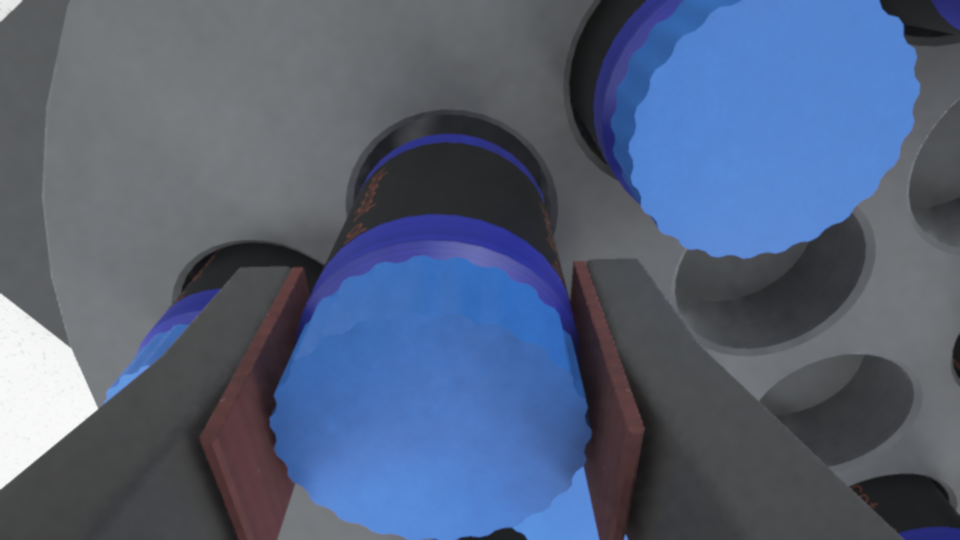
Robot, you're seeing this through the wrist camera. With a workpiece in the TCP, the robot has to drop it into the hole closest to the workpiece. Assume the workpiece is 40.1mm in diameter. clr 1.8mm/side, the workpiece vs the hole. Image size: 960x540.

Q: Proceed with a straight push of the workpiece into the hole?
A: Yes. It's lined up and straight, so guide it straight in.

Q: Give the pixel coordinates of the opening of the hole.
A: (452, 215)

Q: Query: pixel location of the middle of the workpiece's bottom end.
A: (452, 223)

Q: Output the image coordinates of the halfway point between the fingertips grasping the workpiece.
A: (442, 325)

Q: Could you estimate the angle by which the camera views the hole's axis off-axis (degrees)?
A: 25

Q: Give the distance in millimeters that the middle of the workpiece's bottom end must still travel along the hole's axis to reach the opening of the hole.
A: 4.0 mm

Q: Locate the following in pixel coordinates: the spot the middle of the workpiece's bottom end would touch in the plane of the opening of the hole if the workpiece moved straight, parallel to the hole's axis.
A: (452, 215)

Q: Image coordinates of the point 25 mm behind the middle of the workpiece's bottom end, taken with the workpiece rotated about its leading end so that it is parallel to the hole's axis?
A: (446, 286)
